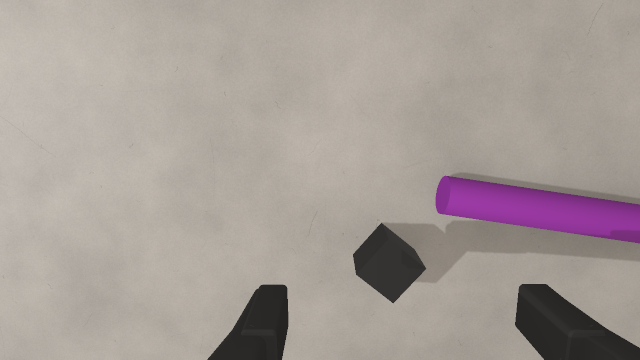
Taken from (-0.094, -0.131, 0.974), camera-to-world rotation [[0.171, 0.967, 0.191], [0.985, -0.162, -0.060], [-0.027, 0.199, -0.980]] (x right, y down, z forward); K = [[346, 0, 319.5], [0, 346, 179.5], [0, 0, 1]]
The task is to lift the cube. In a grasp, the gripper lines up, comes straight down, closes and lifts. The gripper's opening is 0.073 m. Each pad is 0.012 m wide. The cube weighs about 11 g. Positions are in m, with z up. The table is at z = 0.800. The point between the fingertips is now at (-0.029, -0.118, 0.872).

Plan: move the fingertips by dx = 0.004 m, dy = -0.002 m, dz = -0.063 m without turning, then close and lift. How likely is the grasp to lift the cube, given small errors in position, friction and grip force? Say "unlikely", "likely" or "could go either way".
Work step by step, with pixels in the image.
Open fingertips: (301, 244) and (446, 243)
Their height above the table: 0.009 m
Way in: clear.
The fingers overlap it by 0.014 m from their tips.
They only catch its edge, so the first finger pushes it aside.
Answer: unlikely
